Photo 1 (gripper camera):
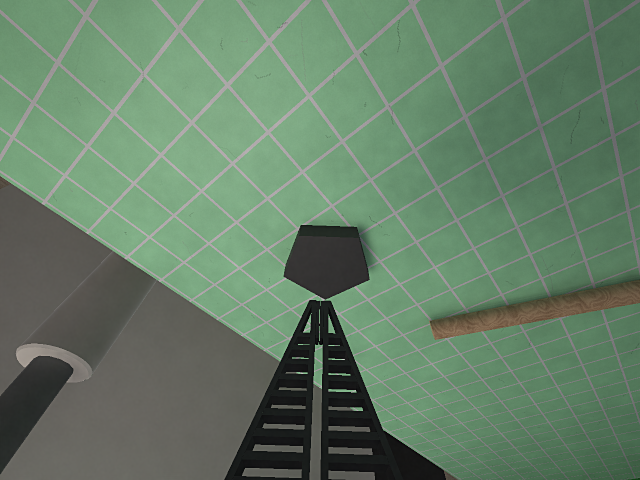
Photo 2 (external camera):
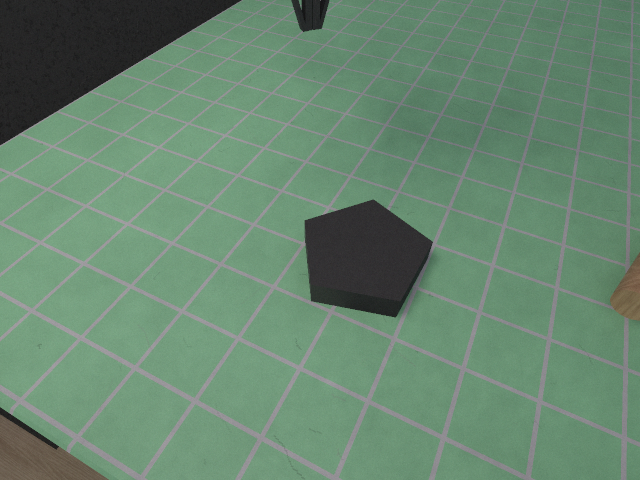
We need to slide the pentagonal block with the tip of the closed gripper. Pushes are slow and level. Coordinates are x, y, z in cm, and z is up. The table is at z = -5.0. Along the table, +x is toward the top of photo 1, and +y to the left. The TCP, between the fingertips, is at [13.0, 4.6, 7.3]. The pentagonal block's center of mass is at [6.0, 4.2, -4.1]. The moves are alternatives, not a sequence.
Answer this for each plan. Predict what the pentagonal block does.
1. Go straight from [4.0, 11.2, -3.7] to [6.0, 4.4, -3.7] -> It slides along with almost no turn.
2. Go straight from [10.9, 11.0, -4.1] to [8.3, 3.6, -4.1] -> It slides, and turns clockwise by about 35° (seen from above).
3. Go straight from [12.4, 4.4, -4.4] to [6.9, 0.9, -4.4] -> It slides, and turns clockwise by about 30° (seen from above).
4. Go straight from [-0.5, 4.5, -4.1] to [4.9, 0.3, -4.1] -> It slides, and turns counterclockwise by about 15° (seen from above).
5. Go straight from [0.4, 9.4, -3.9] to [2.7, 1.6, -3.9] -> It slides, and turns counterclockwise by about 30° (seen from above).
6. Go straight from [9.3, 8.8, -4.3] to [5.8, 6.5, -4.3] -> It slides, and turns counterclockwise by about 20° (seen from above).
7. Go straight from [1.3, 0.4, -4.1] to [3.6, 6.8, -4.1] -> It slides, and turns clockwise by about 35° (seen from above).
